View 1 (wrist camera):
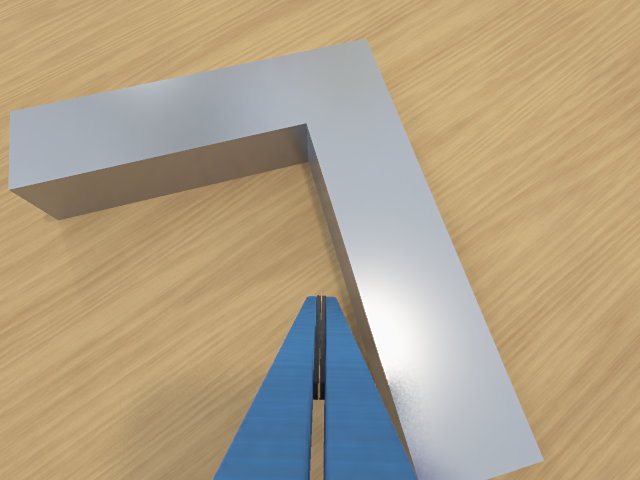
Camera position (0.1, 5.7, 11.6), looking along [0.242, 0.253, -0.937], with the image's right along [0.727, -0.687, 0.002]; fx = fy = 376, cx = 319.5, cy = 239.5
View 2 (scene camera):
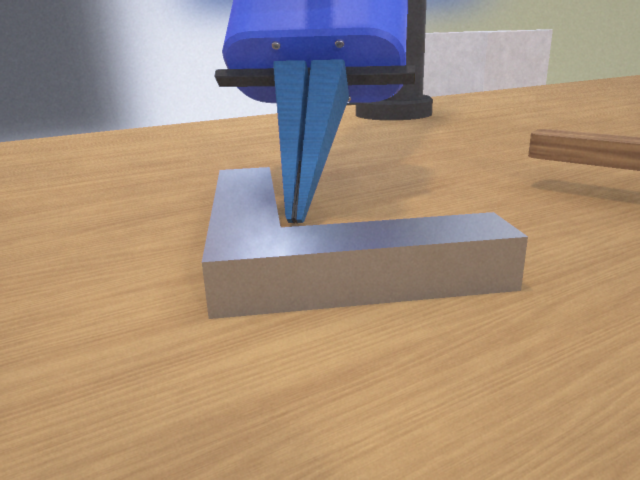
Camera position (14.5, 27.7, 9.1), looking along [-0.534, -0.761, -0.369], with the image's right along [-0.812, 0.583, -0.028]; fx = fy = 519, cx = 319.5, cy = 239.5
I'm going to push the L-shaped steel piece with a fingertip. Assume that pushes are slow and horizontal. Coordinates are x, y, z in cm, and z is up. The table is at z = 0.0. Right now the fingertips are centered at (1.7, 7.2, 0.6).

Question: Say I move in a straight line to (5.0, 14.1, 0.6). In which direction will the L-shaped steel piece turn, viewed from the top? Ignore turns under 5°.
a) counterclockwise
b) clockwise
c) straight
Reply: c

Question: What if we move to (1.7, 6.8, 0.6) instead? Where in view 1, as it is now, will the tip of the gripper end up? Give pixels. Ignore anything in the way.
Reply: (332, 314)

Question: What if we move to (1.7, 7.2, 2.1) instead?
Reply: (321, 291)
